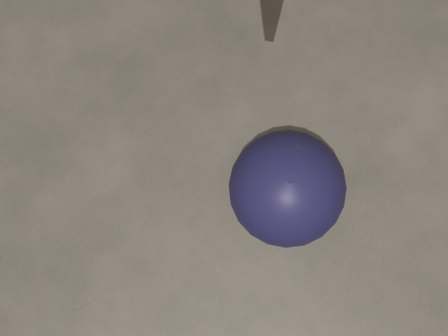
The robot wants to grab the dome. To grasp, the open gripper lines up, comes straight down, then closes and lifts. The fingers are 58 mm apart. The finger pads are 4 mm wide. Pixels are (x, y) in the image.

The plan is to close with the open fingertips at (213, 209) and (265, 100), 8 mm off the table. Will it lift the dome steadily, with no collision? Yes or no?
No
